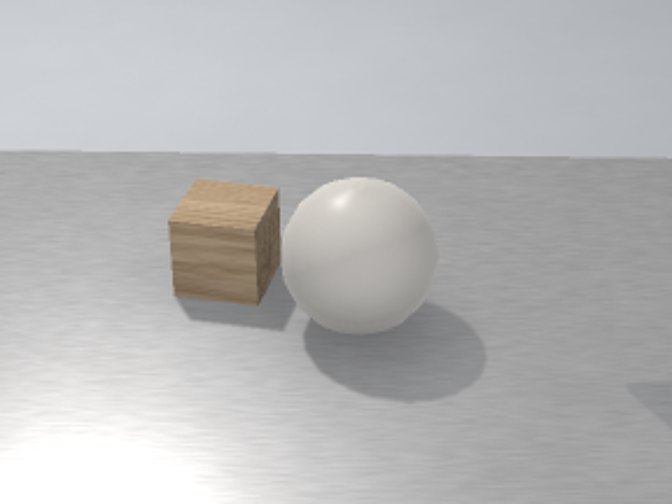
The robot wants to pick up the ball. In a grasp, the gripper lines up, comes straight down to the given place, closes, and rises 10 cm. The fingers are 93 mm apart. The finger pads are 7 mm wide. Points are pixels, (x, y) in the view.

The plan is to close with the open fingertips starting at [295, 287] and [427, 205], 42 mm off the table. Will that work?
Yes.
